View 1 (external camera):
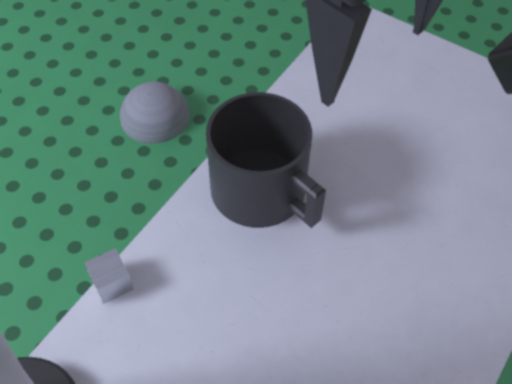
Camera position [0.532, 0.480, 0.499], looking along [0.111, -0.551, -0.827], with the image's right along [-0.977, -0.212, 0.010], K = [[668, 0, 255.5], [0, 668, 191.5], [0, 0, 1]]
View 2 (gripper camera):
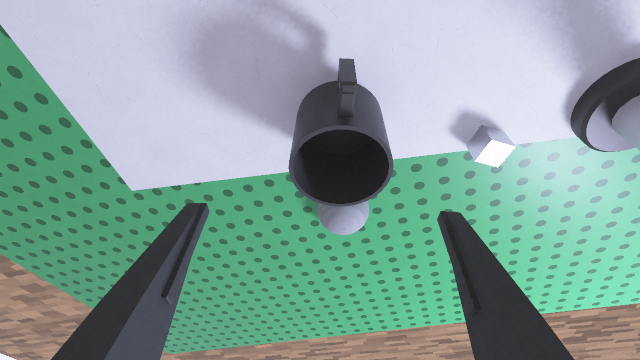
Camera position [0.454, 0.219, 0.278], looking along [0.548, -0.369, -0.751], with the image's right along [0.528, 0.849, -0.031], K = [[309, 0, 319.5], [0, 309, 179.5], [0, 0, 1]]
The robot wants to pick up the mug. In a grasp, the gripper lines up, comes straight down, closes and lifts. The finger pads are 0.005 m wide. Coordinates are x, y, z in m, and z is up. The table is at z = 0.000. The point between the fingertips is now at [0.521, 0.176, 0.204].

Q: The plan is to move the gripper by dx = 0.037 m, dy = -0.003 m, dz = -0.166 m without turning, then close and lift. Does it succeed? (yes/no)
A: yes

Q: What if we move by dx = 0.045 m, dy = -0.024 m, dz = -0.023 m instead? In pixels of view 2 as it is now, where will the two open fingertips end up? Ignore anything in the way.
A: [252, 242] and [408, 248]

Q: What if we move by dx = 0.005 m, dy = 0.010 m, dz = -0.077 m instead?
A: [272, 101] and [422, 105]

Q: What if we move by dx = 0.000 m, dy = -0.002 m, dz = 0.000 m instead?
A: [204, 208] and [432, 216]

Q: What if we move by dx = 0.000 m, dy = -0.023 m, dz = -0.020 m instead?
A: [184, 192] and [372, 198]

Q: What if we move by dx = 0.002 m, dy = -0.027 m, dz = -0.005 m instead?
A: [167, 223] and [369, 230]

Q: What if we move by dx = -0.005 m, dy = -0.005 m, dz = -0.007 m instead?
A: [194, 189] and [415, 196]

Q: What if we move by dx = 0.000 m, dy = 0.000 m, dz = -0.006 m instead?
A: [213, 195] and [434, 203]

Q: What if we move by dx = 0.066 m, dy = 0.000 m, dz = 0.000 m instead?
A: [310, 291] and [483, 298]
